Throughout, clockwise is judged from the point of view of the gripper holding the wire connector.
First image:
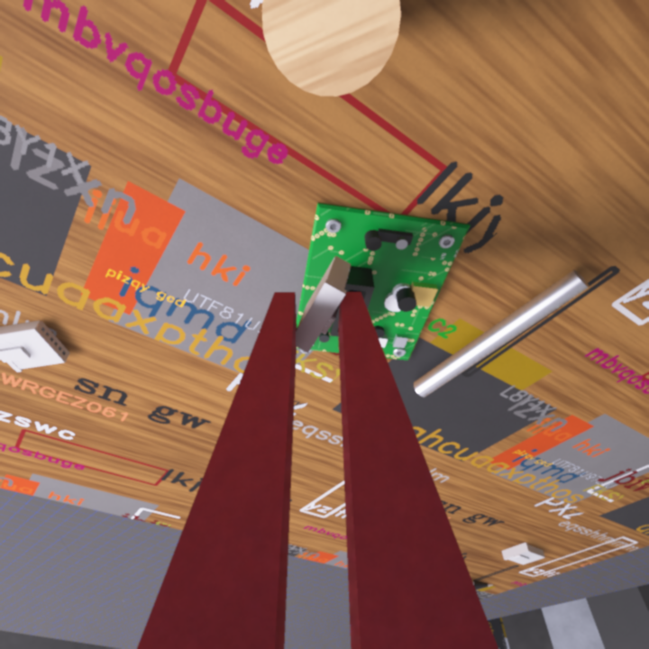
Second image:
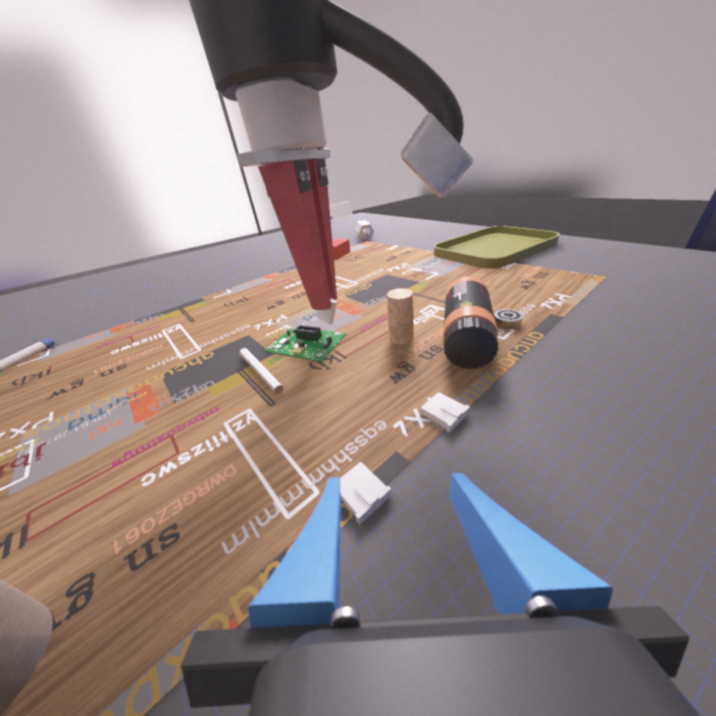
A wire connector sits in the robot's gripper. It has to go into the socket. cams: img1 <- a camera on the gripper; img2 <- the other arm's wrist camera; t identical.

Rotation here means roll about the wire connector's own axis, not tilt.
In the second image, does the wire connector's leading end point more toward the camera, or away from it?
Away

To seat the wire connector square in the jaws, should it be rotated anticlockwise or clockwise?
Anticlockwise

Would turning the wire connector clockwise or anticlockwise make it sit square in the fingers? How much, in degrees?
28° anticlockwise
